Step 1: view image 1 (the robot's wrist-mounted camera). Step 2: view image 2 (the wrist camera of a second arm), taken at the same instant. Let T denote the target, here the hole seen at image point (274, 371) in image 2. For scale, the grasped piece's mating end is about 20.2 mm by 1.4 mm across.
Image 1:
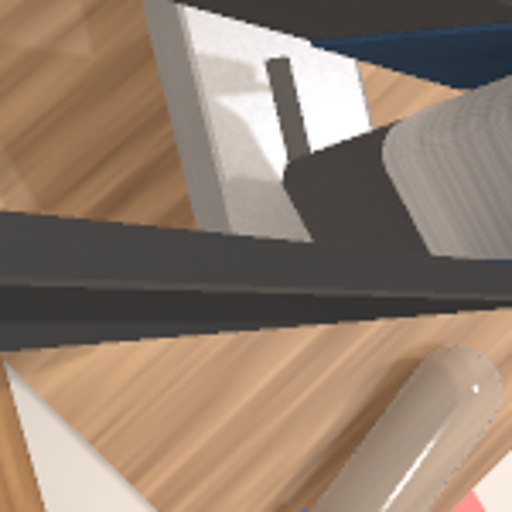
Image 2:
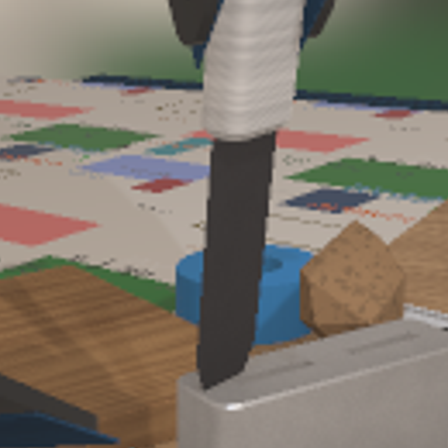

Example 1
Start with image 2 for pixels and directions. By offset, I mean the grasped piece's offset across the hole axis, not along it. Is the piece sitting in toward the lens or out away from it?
in
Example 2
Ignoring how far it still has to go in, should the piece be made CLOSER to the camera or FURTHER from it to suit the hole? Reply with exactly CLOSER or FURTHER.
FURTHER
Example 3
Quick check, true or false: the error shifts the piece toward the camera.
True
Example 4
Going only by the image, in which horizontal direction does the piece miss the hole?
Leftward
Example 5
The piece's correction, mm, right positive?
12.4 mm
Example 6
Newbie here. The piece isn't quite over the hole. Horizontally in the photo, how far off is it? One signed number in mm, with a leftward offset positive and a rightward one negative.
+12.4 mm
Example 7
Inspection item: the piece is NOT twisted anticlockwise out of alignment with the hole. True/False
False
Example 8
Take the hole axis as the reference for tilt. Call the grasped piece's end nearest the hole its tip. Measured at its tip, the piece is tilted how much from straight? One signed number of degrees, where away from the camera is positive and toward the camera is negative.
+5°
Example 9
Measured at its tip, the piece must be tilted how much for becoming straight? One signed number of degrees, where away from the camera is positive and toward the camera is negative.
-5°
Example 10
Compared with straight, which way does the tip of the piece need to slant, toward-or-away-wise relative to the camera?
Toward the camera
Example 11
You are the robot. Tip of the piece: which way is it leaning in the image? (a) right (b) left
b
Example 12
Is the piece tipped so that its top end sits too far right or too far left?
right
